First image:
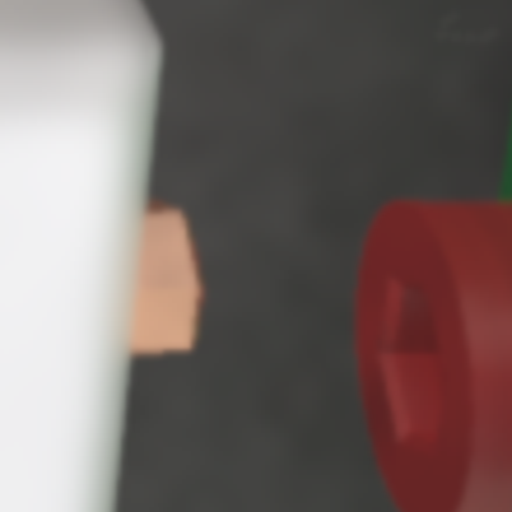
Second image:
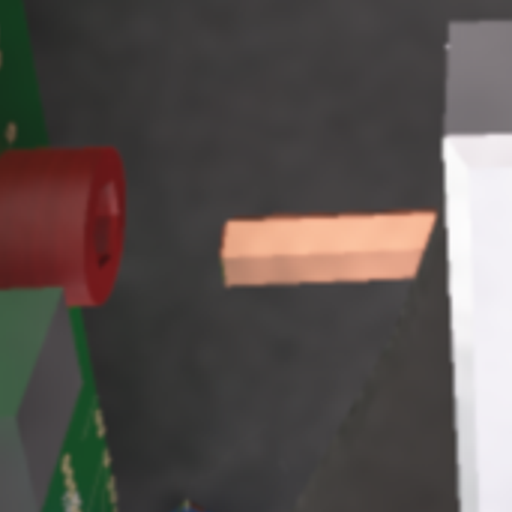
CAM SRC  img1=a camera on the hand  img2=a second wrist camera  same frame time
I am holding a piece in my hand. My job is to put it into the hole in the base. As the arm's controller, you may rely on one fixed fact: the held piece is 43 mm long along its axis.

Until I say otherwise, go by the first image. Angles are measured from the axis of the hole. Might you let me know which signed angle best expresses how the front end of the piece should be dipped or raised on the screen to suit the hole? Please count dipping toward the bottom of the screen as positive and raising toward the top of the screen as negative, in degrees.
+3°
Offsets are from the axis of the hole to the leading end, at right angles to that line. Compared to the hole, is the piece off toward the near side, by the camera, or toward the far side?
Toward the near side, 2 mm.
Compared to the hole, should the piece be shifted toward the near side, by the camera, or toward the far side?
Toward the far side, 2 mm.
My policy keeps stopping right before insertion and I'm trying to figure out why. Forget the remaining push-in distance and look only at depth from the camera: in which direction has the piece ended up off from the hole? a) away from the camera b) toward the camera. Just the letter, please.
b
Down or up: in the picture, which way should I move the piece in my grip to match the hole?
down
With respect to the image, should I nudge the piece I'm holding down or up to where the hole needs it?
down
